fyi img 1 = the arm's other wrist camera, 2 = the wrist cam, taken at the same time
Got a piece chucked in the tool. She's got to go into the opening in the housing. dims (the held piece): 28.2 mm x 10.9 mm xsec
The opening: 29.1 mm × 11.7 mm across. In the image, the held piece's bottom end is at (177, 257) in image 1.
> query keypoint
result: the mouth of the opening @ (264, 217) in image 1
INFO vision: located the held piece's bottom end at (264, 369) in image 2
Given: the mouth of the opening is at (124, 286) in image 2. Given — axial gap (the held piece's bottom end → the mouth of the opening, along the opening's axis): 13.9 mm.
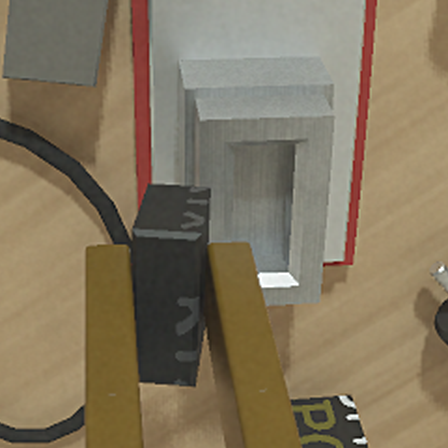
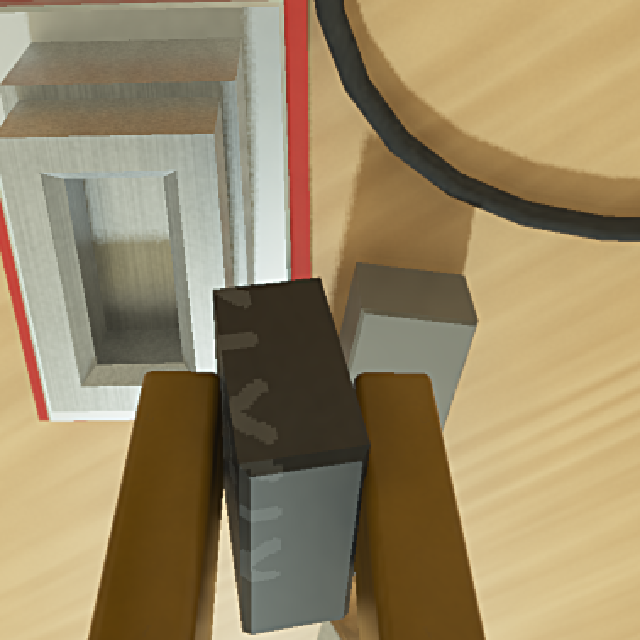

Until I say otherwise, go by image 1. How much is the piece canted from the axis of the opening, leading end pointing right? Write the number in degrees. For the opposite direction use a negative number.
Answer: 8
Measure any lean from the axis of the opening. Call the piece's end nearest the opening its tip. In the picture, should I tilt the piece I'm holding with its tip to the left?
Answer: Yes
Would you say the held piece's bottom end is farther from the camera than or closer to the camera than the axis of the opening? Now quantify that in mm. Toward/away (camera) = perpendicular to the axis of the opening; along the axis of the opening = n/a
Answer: 4.3 mm closer
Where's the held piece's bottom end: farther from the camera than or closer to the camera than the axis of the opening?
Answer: Closer
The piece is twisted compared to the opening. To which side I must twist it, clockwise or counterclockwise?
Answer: Counterclockwise
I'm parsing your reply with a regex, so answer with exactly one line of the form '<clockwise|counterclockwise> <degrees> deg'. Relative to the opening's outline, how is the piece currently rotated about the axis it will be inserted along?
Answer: clockwise 2 deg
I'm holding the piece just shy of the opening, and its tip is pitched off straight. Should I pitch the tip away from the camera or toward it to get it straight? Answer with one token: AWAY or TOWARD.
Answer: TOWARD
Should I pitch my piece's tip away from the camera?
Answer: No.
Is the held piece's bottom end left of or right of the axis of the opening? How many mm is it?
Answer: 17.2 mm left
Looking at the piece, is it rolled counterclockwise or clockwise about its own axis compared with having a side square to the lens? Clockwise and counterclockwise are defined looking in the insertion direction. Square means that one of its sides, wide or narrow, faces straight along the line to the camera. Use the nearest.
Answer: Counterclockwise
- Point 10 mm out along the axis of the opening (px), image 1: (272, 245)
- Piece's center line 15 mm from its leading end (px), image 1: (168, 295)
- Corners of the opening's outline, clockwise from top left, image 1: (235, 151), (297, 148), (290, 277), (232, 281)
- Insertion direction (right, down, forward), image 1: [-0.09, -0.54, 0.84]
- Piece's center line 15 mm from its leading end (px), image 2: (289, 494)
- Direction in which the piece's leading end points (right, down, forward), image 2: [-0.18, -0.58, 0.80]
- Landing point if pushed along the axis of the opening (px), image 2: (267, 290)
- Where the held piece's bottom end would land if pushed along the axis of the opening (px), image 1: (172, 217)
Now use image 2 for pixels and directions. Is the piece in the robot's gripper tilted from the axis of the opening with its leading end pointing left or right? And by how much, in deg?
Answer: 11° left
